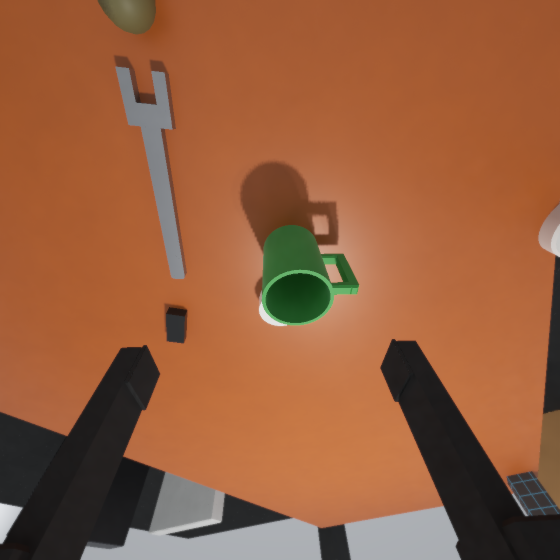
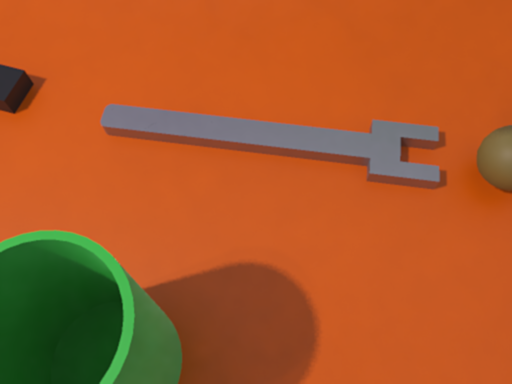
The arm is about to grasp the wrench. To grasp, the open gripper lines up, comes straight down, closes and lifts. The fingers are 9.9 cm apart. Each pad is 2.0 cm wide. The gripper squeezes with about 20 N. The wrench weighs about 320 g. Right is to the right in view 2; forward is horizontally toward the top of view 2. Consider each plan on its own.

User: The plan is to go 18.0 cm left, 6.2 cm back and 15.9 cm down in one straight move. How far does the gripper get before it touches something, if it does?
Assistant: All the way

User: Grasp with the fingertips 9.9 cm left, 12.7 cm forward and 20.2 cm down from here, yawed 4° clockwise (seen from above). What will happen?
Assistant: The fingers miss it, and close on air.

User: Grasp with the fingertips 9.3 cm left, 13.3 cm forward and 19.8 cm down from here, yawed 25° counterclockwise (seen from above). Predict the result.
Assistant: It slips out as the fingers close.

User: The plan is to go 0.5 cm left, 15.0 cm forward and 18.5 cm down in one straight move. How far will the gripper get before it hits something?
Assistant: All the way

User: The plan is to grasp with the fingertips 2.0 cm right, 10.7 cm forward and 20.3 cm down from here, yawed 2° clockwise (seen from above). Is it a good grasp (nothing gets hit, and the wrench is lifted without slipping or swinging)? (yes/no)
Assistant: yes

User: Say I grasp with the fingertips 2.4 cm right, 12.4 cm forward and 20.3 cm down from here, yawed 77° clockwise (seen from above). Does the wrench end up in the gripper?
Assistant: No.
